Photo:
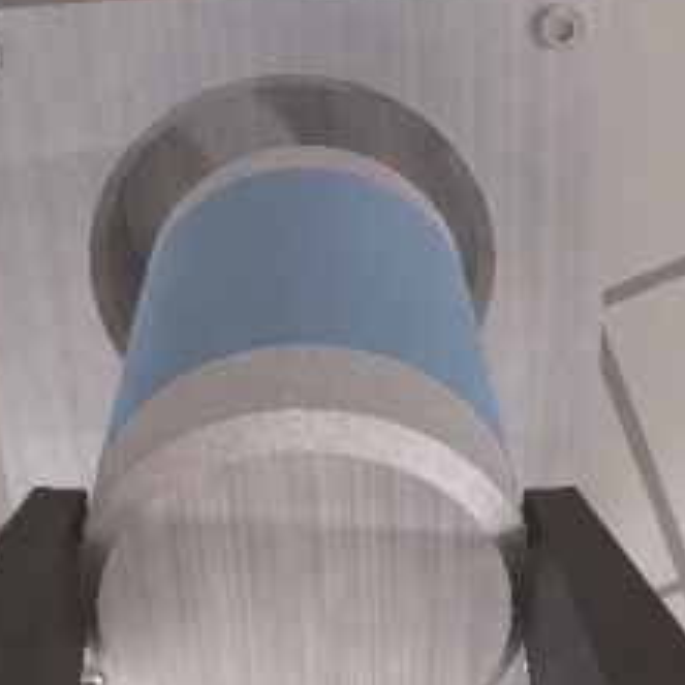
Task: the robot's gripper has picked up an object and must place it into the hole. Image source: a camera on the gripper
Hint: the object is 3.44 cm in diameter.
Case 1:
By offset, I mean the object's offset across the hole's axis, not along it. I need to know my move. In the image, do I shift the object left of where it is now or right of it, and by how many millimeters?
Left of it, 1.5 mm
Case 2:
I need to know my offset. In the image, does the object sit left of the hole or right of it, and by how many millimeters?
Right of it, 1.5 mm
